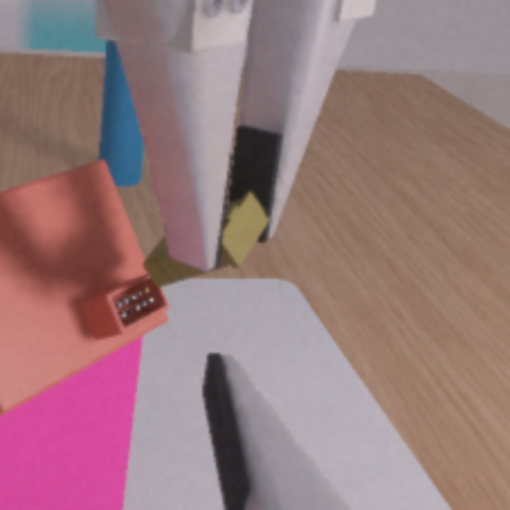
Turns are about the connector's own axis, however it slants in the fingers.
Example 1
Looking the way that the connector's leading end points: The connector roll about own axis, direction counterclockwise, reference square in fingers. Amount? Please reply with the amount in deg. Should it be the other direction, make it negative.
21
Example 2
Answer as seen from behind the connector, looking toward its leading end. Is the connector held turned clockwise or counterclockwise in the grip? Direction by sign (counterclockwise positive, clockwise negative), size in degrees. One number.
21
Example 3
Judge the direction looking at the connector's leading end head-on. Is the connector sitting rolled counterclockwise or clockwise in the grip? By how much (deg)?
clockwise, 21°
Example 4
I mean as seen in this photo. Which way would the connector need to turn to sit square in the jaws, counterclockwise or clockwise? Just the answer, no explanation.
clockwise
